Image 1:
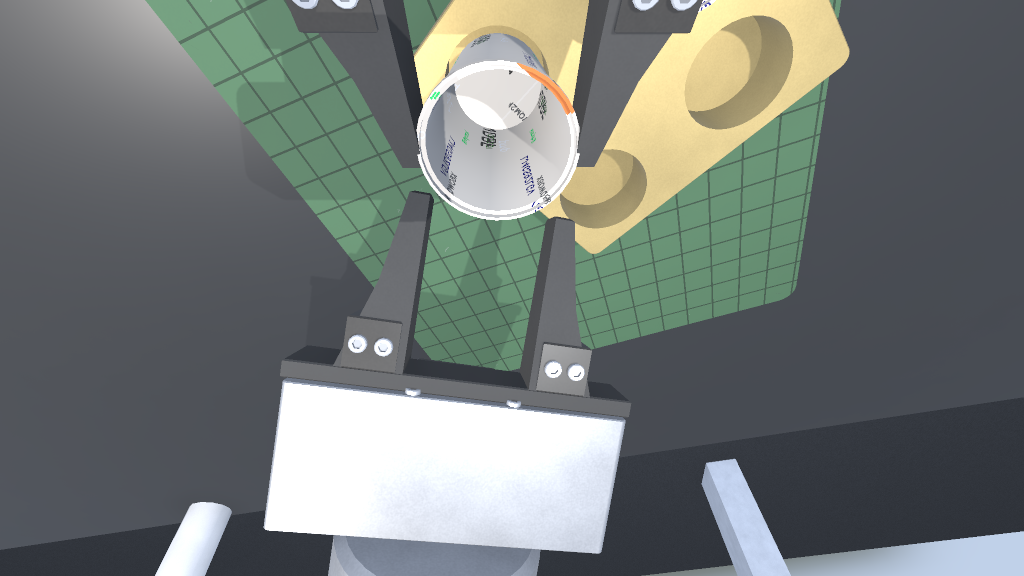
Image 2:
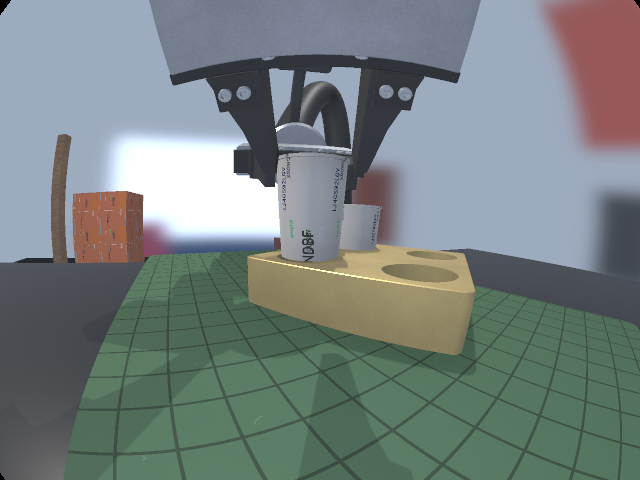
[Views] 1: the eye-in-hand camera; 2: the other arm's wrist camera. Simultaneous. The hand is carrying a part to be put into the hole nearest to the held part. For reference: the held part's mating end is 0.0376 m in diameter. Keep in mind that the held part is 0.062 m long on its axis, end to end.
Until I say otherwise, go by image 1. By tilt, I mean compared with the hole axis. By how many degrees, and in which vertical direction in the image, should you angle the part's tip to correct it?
2° down
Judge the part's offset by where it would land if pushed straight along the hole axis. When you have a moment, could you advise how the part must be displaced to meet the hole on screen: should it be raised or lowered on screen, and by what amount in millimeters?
Lowered, 1 mm
